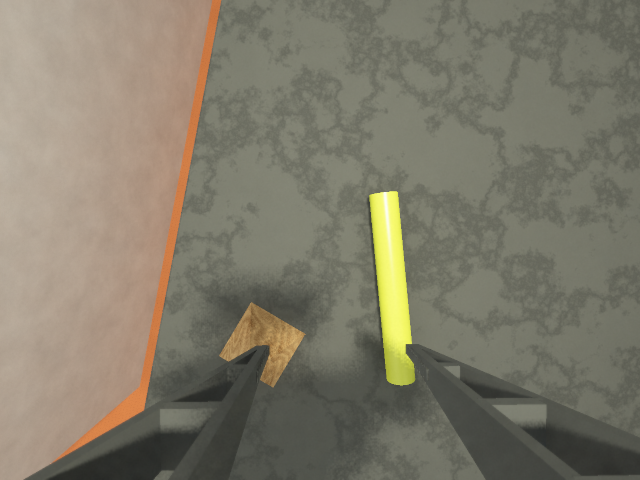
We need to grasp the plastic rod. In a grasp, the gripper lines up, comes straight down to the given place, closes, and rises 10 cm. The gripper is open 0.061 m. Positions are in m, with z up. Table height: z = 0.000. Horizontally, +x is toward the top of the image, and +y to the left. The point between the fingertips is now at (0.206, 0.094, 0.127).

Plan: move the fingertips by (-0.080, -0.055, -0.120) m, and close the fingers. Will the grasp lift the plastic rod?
No
